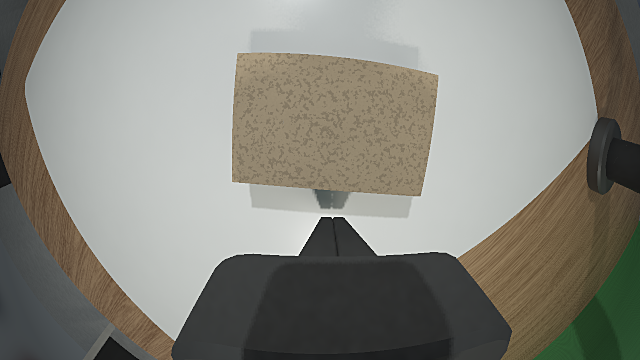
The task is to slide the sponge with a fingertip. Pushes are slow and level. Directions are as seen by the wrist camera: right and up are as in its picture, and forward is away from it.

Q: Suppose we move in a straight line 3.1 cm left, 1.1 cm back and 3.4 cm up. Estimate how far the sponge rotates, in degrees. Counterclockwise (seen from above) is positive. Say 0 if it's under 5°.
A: -14
